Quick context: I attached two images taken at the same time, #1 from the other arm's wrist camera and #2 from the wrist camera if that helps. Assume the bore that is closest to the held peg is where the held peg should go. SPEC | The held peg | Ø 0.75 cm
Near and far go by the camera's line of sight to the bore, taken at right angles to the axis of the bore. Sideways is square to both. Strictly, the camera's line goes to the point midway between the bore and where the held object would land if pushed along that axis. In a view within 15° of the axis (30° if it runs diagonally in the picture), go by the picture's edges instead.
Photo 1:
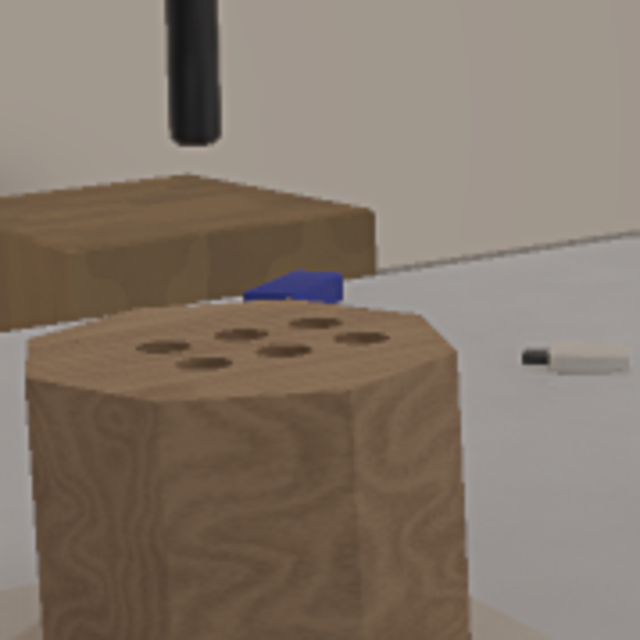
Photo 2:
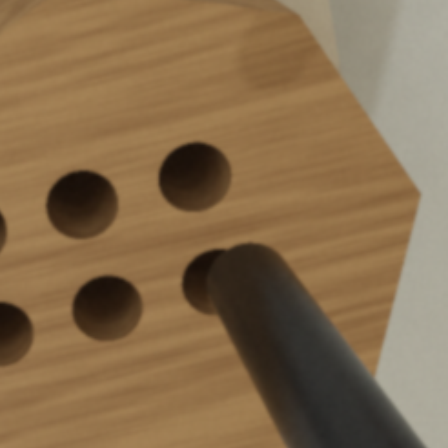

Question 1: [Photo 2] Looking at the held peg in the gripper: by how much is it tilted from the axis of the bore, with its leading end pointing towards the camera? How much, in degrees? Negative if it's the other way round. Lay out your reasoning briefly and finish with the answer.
If it were straight, the held peg would be seen about 24° from end-on
It's seen about 21° from end-on
Its rear end leans 24 - 21 = 3° closer to the camera, so its leading end points farther from the camera
Final answer: -3
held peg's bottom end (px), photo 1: (195, 143)
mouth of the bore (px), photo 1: (203, 363)
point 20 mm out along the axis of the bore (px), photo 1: (195, 226)
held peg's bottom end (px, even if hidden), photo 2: (246, 280)
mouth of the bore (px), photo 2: (194, 177)
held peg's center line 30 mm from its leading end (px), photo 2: (334, 419)
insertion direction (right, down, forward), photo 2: [0.01, -0.29, 0.96]
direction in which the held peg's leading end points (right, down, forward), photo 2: [0.03, -0.24, 0.97]
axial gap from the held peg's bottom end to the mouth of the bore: 31.8 mm
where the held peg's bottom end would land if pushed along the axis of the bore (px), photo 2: (187, 178)
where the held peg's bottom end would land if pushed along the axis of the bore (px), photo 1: (209, 363)
